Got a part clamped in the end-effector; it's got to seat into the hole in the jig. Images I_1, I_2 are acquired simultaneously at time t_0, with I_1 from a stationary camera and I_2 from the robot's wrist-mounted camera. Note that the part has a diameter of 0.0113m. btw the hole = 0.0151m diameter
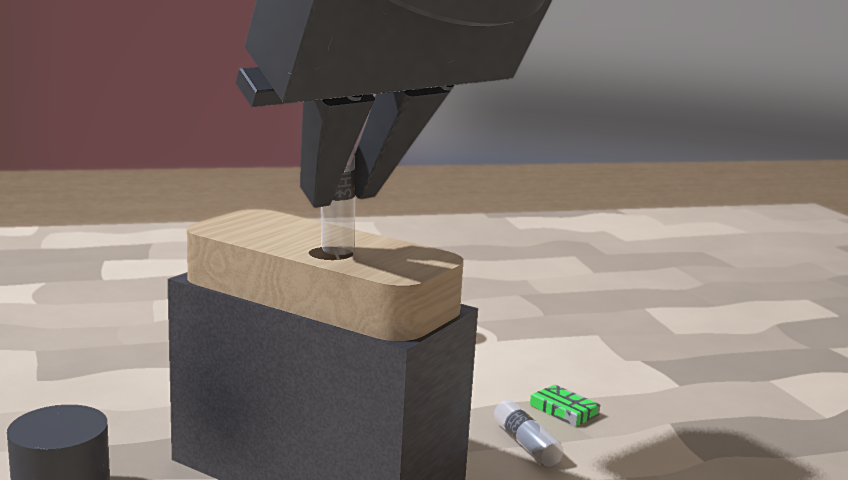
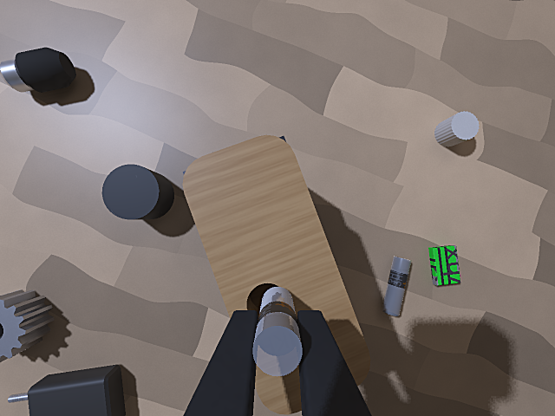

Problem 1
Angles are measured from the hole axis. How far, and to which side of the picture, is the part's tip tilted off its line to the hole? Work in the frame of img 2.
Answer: 3° to the right

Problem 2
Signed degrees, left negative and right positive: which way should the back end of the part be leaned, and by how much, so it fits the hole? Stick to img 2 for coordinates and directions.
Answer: +3°

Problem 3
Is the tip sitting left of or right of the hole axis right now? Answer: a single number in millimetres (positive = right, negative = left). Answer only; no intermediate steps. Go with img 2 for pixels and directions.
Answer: 4

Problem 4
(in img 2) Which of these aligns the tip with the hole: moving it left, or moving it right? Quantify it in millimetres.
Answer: 4 mm left

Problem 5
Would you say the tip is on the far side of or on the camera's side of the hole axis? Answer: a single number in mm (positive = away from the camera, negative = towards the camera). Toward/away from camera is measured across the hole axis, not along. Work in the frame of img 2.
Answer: -1

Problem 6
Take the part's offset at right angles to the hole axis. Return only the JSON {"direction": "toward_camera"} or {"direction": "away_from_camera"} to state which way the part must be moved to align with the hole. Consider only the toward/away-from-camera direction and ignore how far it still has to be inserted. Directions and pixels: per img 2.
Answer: {"direction": "away_from_camera"}
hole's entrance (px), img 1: (330, 253)
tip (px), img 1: (338, 249)
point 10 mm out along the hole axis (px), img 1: (331, 224)
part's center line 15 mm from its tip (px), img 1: (338, 207)
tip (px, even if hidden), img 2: (277, 301)
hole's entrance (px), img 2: (267, 304)
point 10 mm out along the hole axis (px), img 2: (267, 313)
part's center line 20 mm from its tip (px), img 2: (277, 321)
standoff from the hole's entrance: 0 mm
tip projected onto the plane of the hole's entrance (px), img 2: (277, 301)
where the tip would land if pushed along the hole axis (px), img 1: (338, 250)
